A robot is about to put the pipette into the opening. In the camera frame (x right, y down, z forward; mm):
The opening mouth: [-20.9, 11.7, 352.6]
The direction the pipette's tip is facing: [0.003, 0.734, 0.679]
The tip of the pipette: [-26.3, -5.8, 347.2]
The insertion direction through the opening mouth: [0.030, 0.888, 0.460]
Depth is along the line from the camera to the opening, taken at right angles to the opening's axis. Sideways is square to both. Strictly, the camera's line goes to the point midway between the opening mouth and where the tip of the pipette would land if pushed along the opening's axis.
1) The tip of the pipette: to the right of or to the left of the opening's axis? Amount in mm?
Left, 4.6 mm

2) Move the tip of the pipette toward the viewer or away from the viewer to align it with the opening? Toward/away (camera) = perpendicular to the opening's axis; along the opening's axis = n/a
Toward

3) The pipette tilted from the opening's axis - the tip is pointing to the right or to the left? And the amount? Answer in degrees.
Left, 0.1 degrees

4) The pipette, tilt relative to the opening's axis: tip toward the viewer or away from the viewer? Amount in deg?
Away, 15.4 degrees
